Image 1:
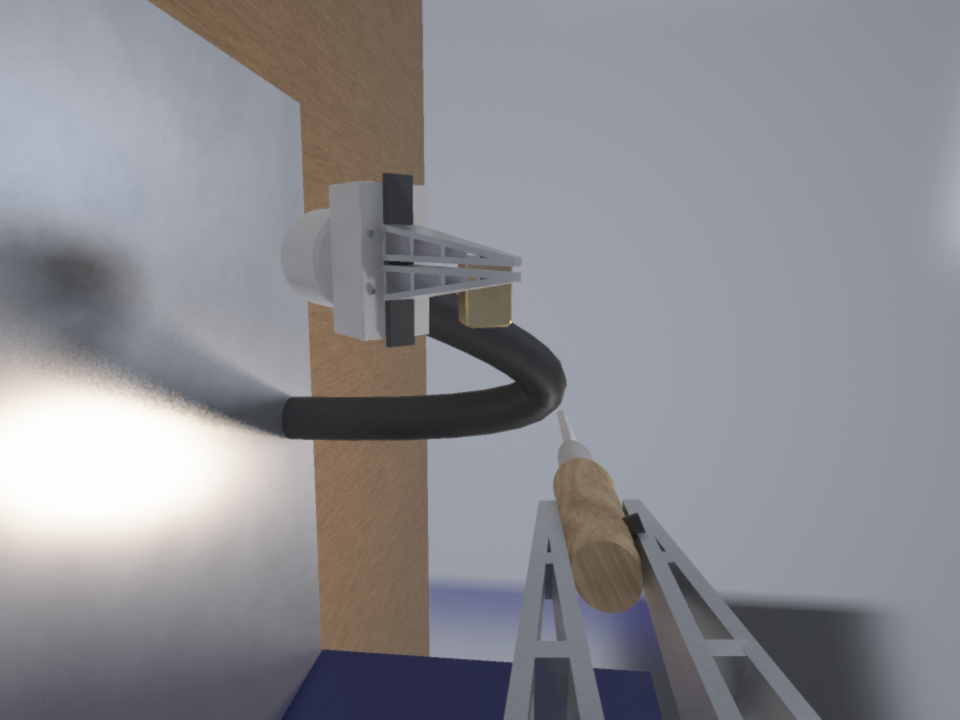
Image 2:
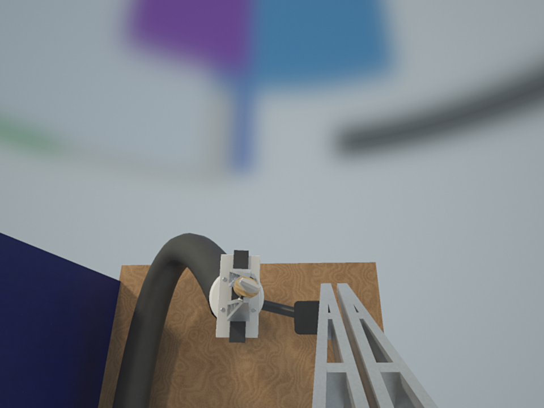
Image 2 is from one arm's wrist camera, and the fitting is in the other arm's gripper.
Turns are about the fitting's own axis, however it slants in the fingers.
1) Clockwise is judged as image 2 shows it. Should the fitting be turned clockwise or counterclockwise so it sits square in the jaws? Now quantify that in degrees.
counterclockwise, 22.9°
